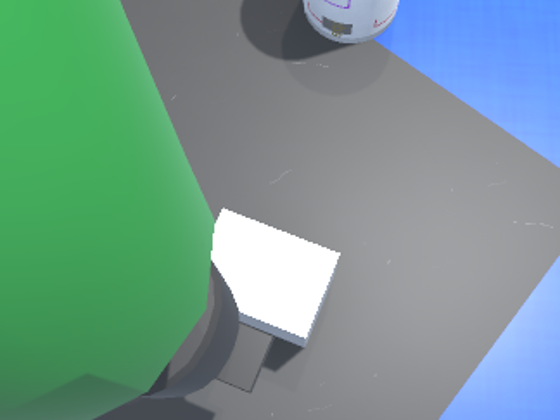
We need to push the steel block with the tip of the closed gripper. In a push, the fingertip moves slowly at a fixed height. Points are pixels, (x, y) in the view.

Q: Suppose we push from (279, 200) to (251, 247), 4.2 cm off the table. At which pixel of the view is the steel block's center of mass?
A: (266, 282)

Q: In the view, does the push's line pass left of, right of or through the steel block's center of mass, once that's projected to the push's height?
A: Left of it

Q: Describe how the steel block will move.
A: It slides, and turns counterclockwise by about 10° (seen from above).
